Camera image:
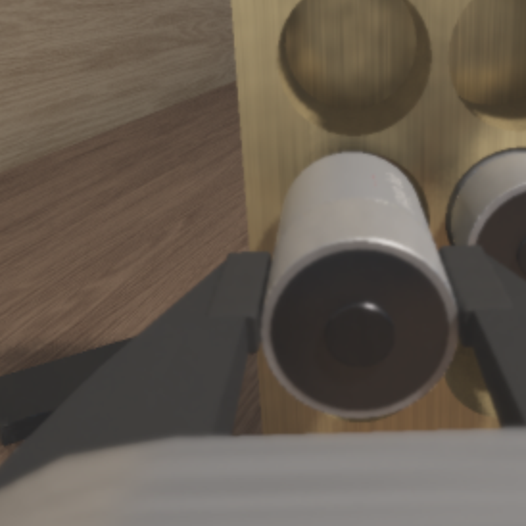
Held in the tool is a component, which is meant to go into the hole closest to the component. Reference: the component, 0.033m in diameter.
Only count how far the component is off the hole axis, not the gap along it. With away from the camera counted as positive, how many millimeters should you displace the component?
3 mm
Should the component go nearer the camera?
No
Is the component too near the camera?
Yes
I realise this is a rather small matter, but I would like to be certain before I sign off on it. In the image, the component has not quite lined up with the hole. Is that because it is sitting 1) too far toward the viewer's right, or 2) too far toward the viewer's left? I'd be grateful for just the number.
2
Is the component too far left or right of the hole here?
left
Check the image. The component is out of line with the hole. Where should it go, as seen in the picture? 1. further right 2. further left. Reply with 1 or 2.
1
